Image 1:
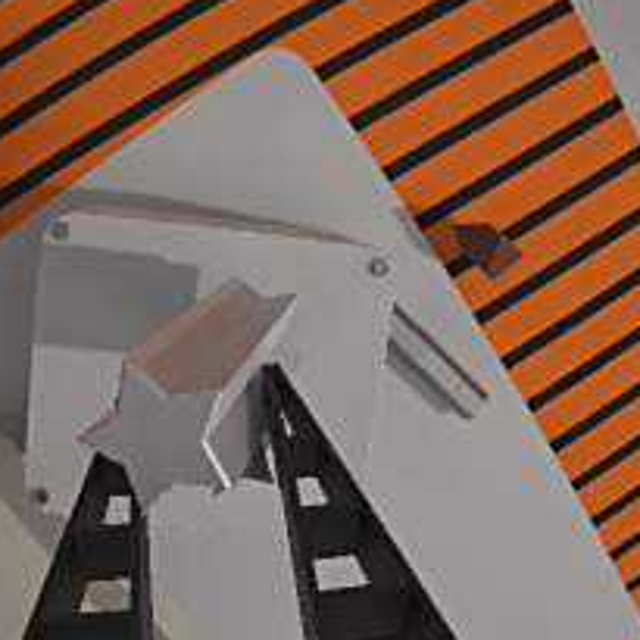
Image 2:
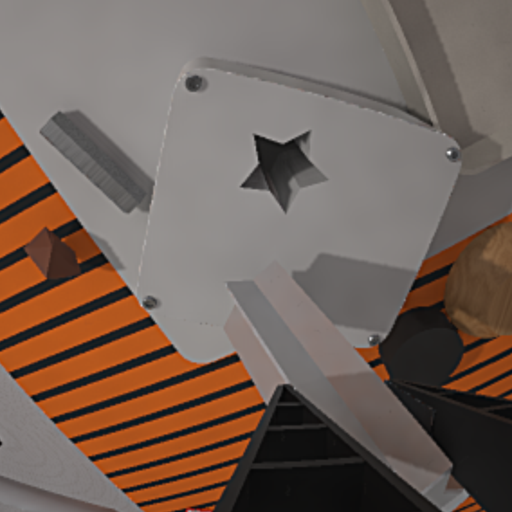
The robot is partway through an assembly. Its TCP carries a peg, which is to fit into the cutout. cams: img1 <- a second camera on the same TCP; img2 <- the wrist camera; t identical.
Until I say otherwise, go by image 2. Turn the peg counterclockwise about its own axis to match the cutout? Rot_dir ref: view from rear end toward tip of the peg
no
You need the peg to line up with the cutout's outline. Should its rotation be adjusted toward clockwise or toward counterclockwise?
It should be adjusted toward clockwise.
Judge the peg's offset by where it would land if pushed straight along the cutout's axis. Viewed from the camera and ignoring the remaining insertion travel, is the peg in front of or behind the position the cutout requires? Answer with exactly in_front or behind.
behind
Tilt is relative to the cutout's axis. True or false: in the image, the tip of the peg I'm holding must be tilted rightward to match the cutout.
True
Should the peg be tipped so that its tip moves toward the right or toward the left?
Its tip should move toward the right.
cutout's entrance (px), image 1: (236, 451)
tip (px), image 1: (257, 326)
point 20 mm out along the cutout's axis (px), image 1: (241, 476)
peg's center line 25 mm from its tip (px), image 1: (237, 350)
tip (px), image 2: (258, 298)
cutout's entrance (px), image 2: (284, 169)
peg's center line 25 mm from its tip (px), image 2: (290, 344)
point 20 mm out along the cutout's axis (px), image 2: (295, 191)
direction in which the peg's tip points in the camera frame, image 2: [-0.28, -0.45, 0.85]
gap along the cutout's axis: 14.3 mm
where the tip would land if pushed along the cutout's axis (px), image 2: (253, 276)
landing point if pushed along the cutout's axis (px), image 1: (253, 317)
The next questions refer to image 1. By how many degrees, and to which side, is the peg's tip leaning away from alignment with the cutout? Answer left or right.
16 degrees, right
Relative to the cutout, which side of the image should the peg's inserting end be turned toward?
Left
